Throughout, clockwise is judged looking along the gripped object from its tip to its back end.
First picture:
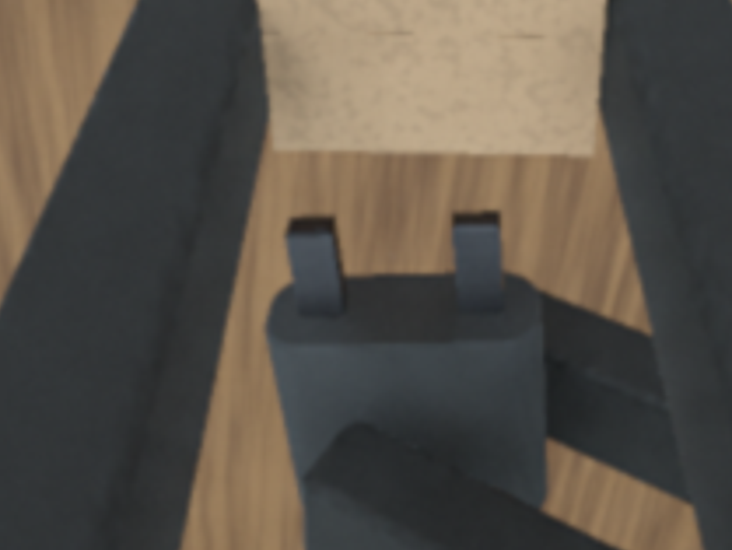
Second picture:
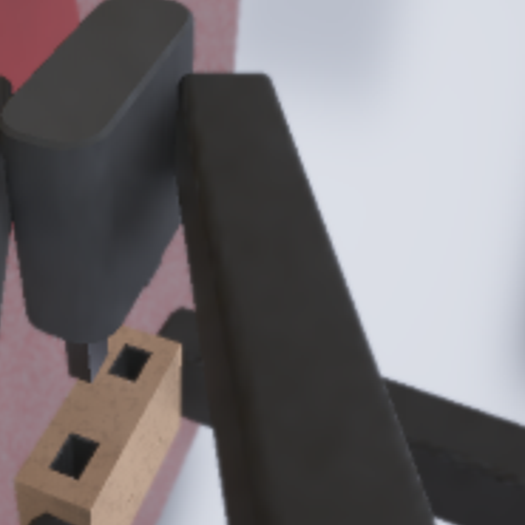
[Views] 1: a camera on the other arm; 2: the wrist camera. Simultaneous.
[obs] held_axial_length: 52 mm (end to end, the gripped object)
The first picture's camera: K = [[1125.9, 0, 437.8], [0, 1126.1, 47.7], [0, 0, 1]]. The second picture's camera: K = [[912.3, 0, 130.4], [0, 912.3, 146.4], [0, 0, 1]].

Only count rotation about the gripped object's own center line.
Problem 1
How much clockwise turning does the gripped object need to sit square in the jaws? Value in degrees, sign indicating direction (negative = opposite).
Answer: +26

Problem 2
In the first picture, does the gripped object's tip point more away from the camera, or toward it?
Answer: Toward
